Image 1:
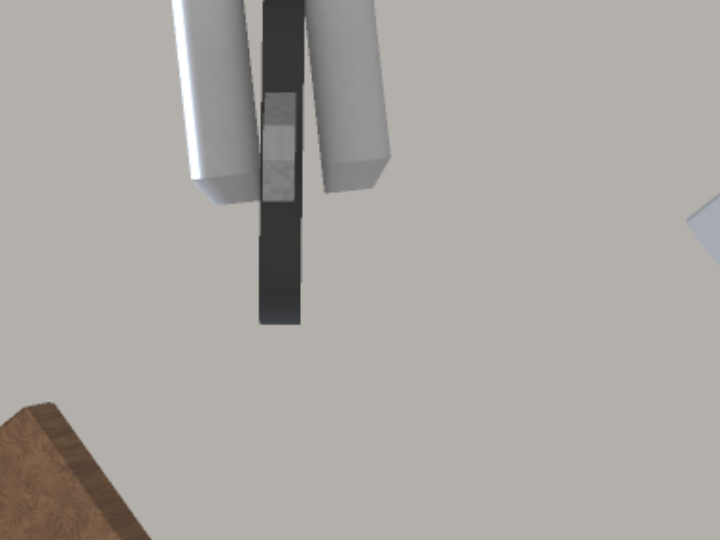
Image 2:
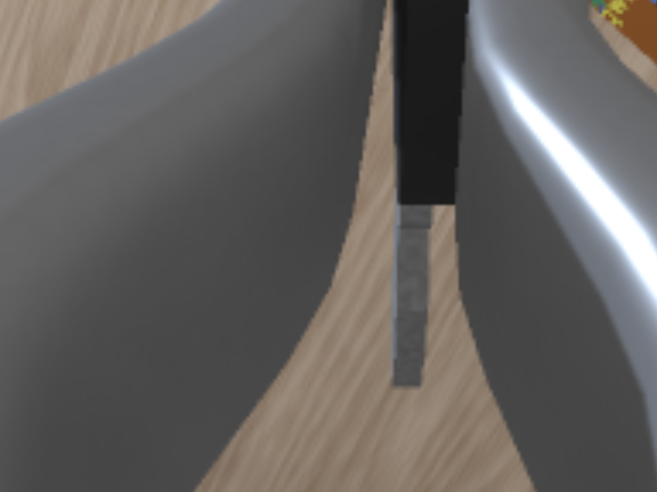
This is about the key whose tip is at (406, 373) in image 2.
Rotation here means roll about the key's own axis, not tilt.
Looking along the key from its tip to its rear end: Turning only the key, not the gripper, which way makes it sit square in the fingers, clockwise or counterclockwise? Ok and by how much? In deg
7.0° counterclockwise
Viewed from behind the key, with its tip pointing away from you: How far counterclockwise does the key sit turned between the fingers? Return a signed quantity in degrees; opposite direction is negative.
7.0
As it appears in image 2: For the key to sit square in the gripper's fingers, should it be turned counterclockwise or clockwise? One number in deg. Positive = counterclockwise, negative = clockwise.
-7.0
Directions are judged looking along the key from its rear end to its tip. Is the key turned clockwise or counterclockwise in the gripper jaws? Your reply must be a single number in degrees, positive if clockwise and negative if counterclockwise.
-7.0
